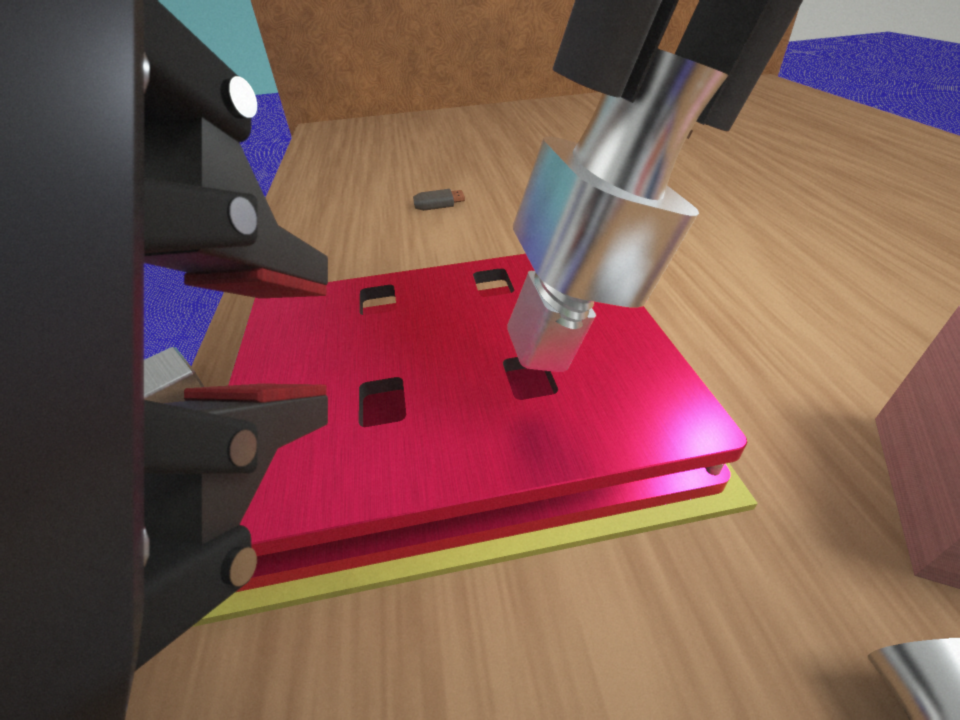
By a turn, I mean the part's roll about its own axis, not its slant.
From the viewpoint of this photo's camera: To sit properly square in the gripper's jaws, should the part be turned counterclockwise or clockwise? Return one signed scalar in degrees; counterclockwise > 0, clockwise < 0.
10
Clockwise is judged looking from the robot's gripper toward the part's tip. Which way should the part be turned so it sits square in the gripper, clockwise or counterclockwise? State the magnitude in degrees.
10 degrees counterclockwise
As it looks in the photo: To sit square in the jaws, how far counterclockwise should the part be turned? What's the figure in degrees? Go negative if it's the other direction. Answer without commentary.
10
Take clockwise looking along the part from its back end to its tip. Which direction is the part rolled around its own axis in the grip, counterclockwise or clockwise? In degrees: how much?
10 degrees clockwise
